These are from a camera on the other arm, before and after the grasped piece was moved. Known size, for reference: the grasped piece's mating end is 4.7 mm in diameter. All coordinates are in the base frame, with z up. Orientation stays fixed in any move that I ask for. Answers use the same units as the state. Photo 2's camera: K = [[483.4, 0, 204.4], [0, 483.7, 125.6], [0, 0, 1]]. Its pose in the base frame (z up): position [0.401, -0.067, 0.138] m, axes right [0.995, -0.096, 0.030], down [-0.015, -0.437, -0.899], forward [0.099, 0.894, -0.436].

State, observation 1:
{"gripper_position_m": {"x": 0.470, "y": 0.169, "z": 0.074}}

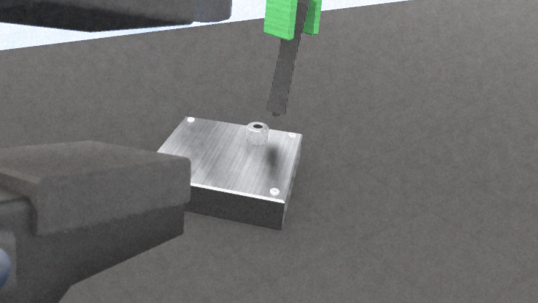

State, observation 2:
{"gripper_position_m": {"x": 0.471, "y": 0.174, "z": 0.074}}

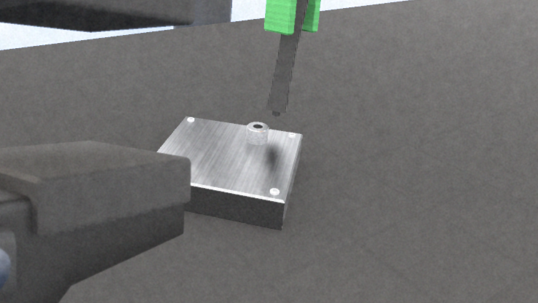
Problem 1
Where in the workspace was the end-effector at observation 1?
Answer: {"x": 0.470, "y": 0.169, "z": 0.074}

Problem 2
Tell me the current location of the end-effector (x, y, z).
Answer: {"x": 0.471, "y": 0.174, "z": 0.074}

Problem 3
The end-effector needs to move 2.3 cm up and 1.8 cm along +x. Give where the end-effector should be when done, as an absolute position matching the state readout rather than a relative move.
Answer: {"x": 0.489, "y": 0.174, "z": 0.097}
